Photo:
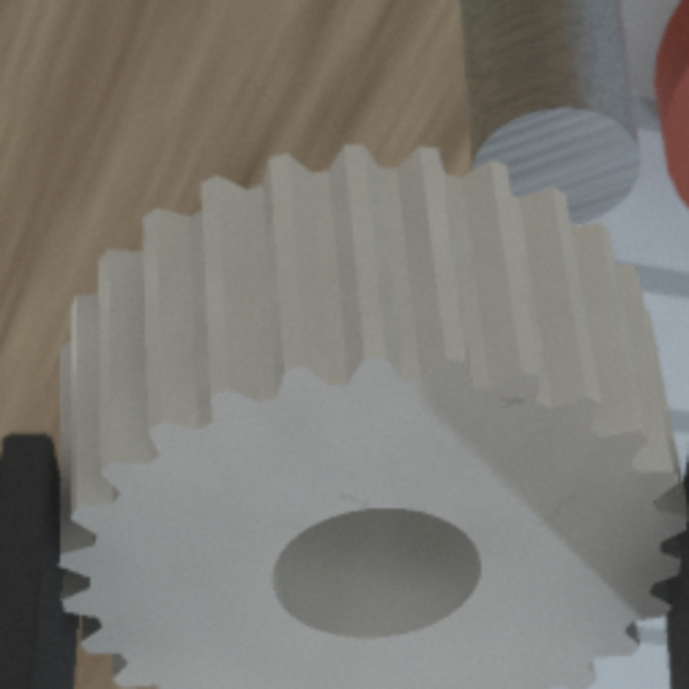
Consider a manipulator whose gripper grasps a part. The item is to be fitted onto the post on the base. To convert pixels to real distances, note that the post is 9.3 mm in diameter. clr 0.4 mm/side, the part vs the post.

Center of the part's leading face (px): (357, 369)
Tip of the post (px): (556, 170)
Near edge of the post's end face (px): (555, 108)
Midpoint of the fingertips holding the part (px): (372, 509)
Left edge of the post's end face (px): (472, 176)
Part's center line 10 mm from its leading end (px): (371, 519)
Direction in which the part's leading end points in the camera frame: [-0.07, -0.80, 0.59]
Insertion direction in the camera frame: [-0.03, -0.84, 0.55]
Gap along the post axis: 15 mm
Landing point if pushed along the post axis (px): (350, 156)
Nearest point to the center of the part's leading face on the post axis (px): (577, 381)
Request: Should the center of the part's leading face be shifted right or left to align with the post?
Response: Right
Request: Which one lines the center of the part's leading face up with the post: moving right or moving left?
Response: Right
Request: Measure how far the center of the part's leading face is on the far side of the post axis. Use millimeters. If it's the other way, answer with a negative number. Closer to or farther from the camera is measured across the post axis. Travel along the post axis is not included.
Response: -2
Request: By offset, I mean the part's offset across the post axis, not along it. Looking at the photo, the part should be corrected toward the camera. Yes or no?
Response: No
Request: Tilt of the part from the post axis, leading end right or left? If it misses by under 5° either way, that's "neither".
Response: neither
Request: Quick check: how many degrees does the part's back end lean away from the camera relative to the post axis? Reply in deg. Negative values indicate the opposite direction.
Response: -3.1
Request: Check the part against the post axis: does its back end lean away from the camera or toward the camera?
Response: Toward
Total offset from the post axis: 11 mm
